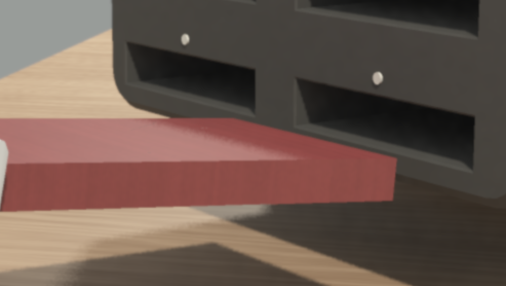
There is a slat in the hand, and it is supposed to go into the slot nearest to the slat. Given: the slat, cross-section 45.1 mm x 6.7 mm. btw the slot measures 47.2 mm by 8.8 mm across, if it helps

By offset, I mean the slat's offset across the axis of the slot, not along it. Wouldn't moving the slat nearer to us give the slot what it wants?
Yes
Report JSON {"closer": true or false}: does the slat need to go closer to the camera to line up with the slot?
{"closer": true}
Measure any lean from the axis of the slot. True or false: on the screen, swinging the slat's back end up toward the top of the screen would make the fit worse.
True
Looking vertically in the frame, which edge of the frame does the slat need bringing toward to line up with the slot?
The top edge
